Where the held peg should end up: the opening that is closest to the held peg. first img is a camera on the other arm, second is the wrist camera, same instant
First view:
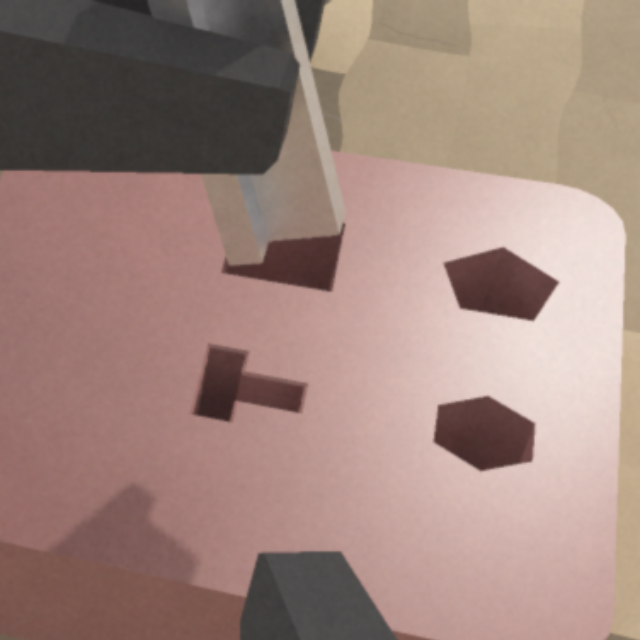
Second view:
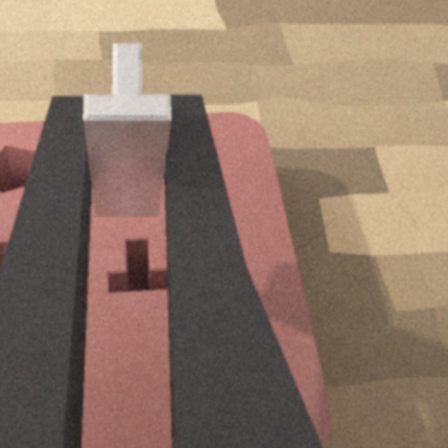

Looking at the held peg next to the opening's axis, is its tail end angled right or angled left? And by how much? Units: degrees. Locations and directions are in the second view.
right, 1.0°
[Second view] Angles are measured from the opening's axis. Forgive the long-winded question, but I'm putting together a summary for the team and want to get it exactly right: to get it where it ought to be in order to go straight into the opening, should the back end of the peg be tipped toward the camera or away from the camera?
Away
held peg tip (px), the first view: (291, 231)
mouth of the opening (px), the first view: (251, 388)
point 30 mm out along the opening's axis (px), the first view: (318, 84)
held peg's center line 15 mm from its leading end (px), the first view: (246, 66)
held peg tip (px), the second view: (127, 187)
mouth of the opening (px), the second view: (138, 263)
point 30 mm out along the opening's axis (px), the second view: (133, 110)
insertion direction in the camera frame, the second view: [0.02, 0.75, 0.67]
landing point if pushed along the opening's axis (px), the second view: (130, 262)
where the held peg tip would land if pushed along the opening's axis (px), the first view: (257, 380)
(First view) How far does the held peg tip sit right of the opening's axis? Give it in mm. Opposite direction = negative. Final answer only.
0
